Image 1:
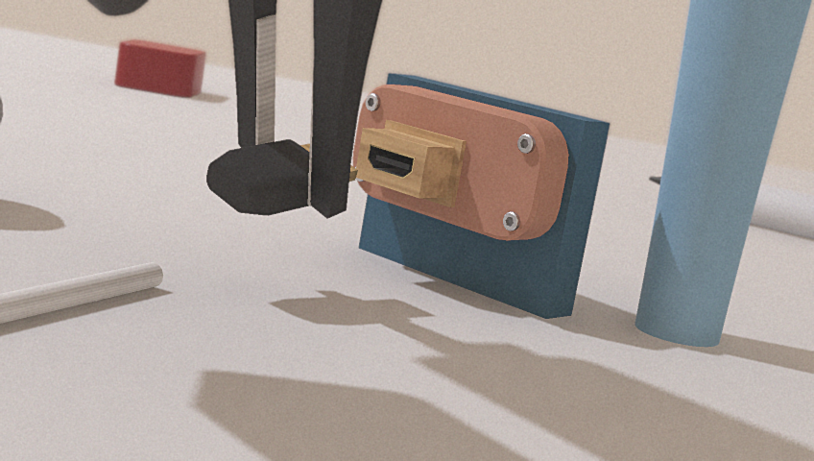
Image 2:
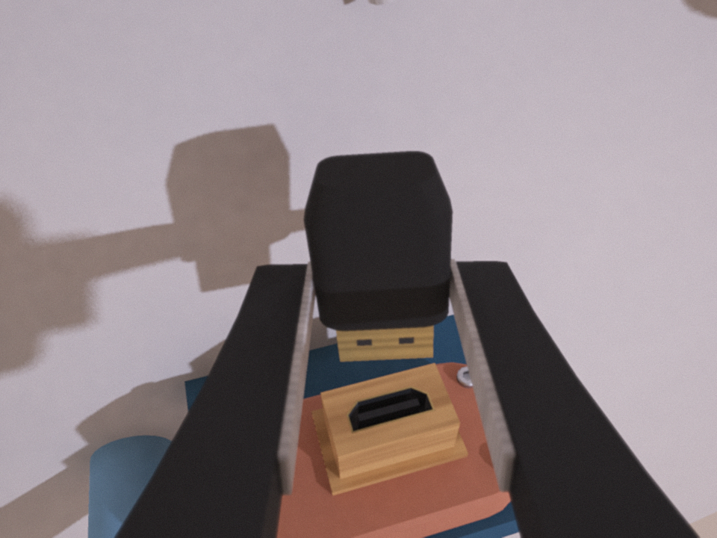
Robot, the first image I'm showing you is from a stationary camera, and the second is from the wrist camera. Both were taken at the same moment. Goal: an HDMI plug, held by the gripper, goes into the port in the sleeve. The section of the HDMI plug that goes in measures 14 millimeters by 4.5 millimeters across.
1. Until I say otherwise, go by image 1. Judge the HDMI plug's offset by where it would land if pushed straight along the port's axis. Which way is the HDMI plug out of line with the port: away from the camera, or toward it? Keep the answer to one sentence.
It is out of line toward the camera.
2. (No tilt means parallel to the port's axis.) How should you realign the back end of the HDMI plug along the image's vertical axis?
Tilt it up
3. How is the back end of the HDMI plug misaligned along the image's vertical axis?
Tilted down
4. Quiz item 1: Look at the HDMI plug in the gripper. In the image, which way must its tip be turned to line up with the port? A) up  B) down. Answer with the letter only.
B
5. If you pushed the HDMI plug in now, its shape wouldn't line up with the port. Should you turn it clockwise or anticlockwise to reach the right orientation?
Turn it anticlockwise.
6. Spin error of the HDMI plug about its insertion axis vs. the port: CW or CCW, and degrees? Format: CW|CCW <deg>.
CW 15
